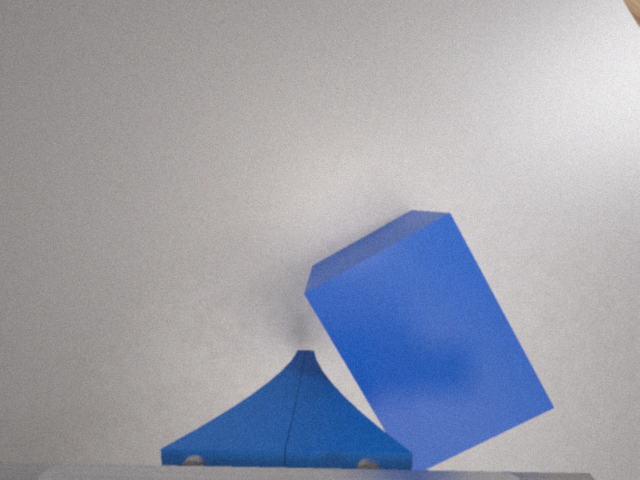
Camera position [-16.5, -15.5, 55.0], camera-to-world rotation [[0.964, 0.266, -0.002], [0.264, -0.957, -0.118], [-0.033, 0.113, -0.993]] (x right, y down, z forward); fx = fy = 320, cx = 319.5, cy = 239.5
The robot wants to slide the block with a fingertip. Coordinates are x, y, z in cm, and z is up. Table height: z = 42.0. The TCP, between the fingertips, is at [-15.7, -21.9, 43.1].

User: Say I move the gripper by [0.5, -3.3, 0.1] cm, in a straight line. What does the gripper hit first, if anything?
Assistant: Nothing

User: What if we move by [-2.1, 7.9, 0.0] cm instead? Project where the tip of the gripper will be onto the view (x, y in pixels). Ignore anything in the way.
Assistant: [306, 153]

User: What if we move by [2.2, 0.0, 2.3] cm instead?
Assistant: [367, 420]
